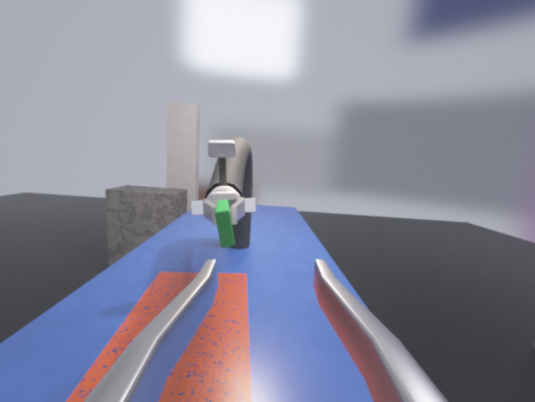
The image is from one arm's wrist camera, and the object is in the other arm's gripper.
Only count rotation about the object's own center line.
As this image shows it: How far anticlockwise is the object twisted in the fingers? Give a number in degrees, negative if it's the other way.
+7
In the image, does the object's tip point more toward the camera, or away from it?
toward
